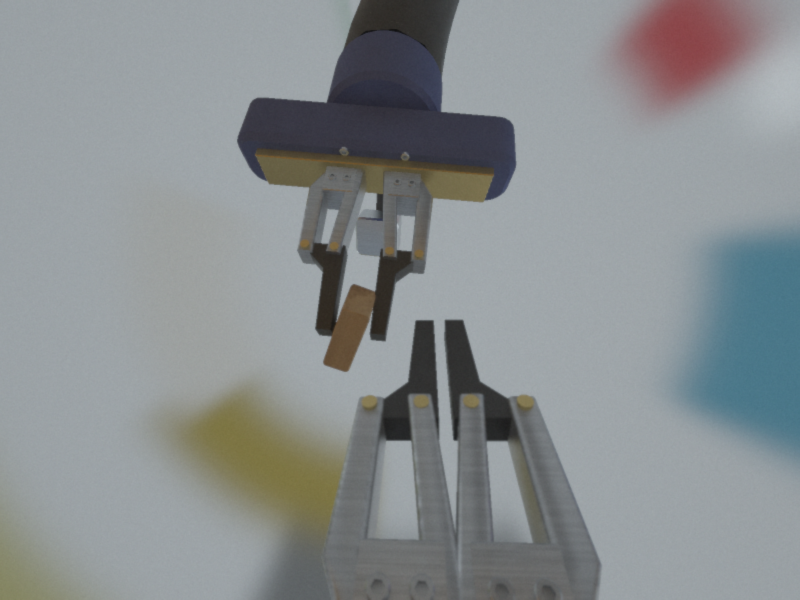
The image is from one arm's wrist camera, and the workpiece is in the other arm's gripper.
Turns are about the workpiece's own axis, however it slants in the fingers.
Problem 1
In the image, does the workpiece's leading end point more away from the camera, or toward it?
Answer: Toward
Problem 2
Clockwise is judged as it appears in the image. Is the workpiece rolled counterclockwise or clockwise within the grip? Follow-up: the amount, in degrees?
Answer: Clockwise, 17 deg
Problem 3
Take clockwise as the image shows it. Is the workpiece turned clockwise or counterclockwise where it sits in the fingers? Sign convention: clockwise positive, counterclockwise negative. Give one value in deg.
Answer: 17
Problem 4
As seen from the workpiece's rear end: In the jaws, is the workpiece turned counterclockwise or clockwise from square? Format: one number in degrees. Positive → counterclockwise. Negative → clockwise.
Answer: 17
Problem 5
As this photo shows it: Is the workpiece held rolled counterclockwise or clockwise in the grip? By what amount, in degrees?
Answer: Clockwise, 17 deg
